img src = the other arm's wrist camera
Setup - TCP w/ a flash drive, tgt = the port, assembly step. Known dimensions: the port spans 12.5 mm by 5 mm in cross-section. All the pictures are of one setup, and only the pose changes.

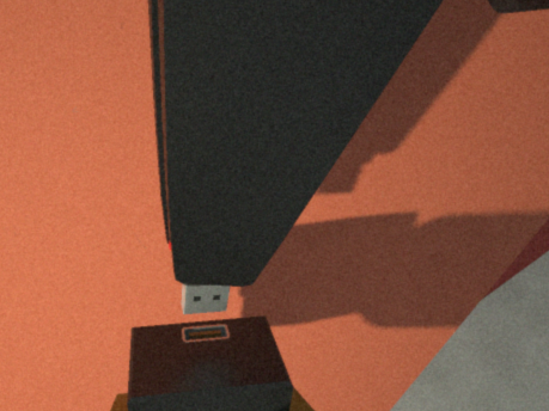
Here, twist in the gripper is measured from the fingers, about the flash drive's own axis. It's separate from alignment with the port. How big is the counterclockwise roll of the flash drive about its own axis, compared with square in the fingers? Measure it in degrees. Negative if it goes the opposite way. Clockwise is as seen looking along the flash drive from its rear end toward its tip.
0
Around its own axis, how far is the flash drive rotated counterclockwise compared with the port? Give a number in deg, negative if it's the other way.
4
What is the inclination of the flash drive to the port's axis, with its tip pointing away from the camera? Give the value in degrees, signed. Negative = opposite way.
5
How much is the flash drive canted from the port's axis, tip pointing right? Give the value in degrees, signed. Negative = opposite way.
-5
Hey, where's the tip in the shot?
[203, 307]
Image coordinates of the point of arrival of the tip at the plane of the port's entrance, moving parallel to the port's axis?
[204, 339]
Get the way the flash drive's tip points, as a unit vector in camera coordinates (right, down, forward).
[-0.07, 0.79, 0.61]

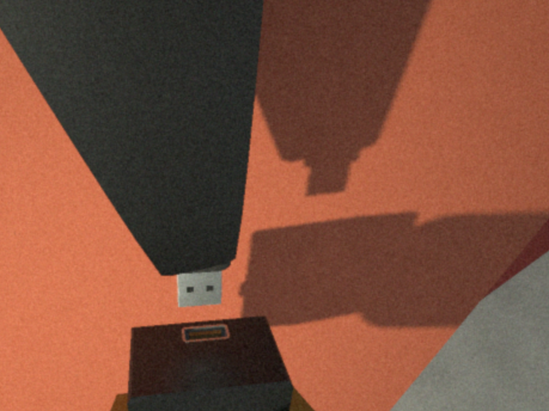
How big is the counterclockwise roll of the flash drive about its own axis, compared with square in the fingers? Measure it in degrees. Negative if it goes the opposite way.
0
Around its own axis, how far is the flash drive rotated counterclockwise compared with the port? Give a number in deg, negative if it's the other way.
0
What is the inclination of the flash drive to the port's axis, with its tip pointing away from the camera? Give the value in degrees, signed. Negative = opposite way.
-3
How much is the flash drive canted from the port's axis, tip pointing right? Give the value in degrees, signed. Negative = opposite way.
0
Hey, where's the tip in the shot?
[199, 301]
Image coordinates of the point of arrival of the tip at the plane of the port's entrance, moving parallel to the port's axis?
[199, 333]
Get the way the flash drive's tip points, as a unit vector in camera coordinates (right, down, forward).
[0.01, 0.87, 0.50]

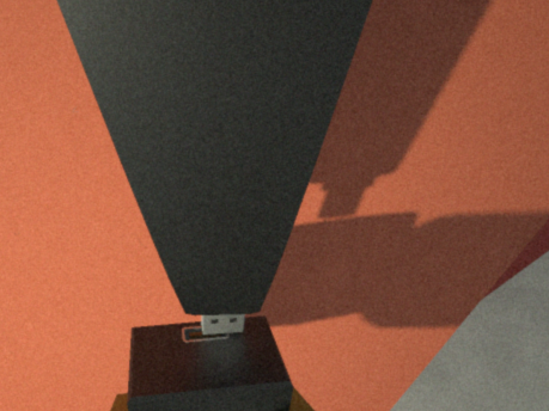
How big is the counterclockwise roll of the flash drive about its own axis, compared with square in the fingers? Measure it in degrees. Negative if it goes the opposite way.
6
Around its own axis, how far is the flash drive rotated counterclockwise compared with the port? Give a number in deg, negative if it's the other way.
-2
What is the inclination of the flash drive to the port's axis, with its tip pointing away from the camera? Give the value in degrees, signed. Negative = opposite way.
8
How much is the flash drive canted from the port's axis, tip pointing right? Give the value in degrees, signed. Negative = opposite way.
-1
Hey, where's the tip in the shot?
[222, 327]
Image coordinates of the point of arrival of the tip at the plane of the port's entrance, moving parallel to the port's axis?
[222, 331]
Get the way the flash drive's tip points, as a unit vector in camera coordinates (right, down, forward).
[0.00, 0.76, 0.65]

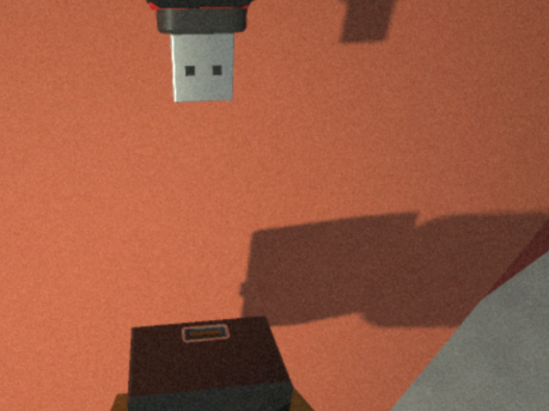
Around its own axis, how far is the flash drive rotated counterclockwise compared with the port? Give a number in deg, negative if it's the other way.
0
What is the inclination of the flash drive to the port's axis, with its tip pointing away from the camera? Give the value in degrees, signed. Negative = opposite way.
0
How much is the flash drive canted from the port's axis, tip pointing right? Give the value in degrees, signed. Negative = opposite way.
0
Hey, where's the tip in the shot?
[202, 99]
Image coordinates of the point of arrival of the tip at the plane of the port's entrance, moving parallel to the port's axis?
[205, 332]
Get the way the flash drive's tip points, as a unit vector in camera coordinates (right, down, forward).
[0.01, 0.84, 0.54]

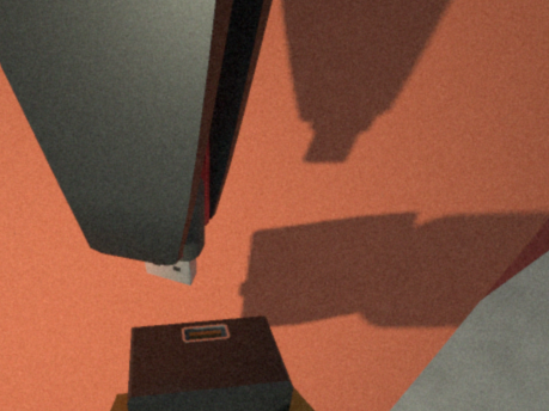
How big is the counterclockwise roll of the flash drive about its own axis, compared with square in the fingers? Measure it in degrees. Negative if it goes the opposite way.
1
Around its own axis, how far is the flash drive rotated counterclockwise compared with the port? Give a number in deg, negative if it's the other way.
-27
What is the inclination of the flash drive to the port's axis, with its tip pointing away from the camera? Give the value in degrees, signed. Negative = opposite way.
20
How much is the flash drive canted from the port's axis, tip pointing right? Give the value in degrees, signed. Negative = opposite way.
1
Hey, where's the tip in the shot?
[171, 272]
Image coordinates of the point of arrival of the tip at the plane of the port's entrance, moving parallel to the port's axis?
[176, 346]
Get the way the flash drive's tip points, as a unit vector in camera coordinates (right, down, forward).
[0.01, 0.60, 0.80]

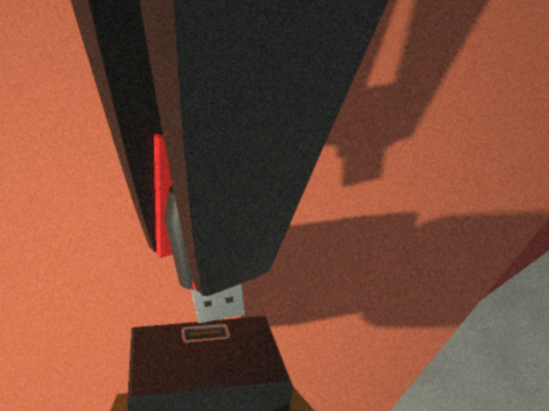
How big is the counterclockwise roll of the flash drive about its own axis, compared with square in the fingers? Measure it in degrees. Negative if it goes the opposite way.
-29
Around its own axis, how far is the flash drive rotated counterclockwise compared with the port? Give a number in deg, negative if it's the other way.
-2
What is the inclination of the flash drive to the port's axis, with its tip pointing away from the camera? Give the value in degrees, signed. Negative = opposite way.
1
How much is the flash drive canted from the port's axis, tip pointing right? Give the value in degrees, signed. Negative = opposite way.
8
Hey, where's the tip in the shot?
[220, 313]
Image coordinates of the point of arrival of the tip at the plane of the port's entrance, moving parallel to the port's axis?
[219, 356]
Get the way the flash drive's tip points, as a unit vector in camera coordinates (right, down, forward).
[0.16, 0.83, 0.54]

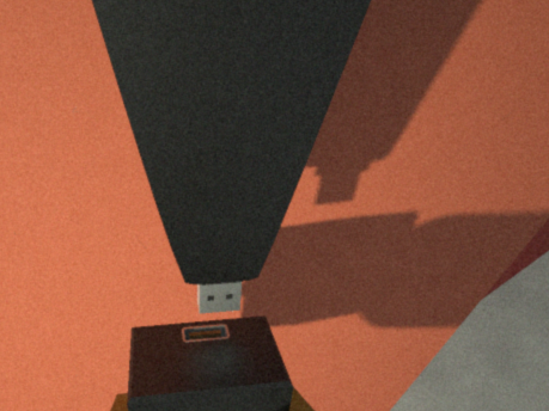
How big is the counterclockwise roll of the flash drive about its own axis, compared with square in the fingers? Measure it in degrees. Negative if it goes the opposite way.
0
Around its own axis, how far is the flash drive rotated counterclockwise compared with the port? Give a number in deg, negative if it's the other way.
0
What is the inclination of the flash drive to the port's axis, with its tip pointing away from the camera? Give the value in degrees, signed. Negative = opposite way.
2
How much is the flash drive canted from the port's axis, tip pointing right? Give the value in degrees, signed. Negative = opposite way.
0
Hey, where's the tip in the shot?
[218, 307]
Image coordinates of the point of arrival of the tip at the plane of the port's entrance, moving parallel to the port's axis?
[218, 327]
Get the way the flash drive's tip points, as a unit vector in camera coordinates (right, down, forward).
[0.01, 0.82, 0.57]

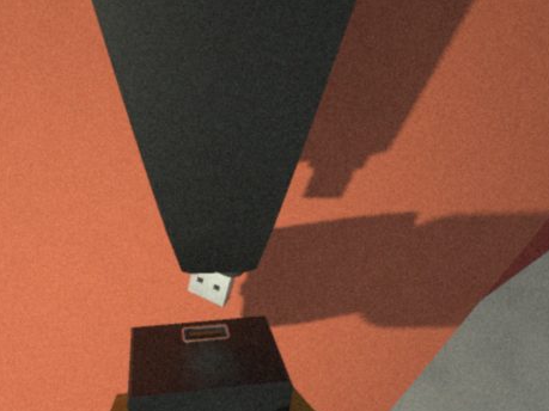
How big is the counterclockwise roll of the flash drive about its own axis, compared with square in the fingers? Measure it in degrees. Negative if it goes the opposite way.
-30
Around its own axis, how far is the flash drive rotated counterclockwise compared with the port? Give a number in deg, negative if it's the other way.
-34
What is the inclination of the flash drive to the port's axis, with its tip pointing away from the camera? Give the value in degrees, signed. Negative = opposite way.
2
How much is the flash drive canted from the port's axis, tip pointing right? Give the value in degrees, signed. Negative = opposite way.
-11
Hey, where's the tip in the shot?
[208, 295]
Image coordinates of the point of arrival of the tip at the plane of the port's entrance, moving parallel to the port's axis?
[208, 321]
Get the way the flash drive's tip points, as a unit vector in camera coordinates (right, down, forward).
[-0.17, 0.81, 0.57]
